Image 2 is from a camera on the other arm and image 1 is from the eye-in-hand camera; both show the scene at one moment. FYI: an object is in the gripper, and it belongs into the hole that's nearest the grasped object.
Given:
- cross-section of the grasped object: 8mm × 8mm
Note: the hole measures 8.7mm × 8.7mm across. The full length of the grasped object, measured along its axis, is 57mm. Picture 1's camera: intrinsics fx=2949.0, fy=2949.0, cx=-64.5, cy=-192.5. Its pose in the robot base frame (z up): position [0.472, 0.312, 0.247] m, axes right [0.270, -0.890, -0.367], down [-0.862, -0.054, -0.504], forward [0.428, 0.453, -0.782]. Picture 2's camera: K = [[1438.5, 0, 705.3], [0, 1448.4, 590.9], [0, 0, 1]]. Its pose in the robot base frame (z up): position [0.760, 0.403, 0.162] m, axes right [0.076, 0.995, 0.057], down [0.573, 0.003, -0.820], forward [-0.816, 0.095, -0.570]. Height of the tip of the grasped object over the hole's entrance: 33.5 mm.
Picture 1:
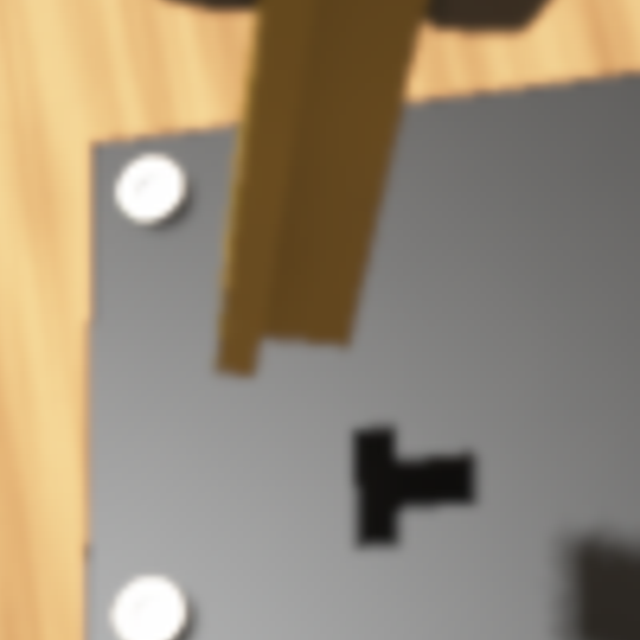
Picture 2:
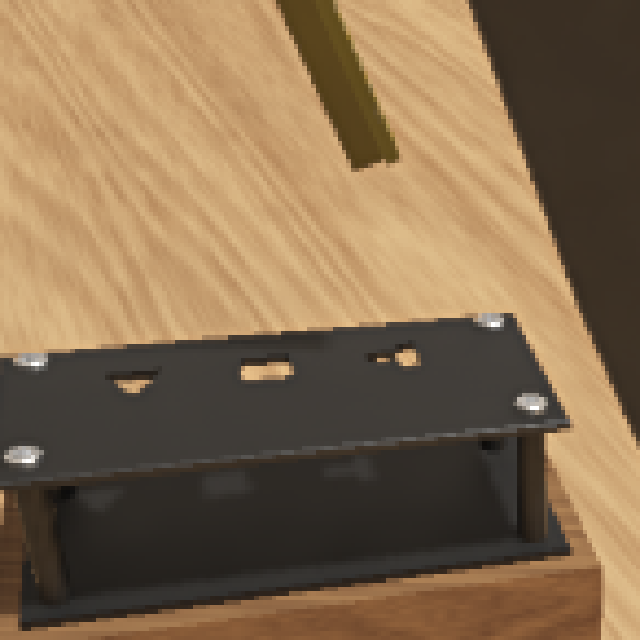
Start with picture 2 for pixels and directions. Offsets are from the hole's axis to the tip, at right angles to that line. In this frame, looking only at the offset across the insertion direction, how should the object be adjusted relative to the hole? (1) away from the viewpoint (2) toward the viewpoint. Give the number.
2
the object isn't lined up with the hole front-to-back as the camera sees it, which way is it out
back, away from the camera
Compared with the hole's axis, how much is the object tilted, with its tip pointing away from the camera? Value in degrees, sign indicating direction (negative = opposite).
+2
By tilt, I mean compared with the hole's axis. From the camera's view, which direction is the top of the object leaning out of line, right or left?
Left
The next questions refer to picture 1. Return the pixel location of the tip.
(284, 320)
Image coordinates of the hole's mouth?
(414, 482)
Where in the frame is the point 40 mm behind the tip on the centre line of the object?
(337, 14)
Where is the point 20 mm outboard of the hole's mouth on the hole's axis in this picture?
(340, 382)
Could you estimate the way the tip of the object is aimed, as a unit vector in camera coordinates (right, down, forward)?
[0.04, 0.52, 0.85]
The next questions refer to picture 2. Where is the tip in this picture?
(376, 161)
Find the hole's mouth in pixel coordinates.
(392, 355)
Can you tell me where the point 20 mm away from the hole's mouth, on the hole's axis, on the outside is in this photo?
(383, 244)
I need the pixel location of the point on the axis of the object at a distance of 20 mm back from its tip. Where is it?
(322, 39)
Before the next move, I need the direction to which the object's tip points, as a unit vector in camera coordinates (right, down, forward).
[0.26, 0.73, 0.63]
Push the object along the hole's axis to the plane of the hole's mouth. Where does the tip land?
(390, 353)
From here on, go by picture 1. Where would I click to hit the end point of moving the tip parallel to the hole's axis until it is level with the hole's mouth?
(416, 497)
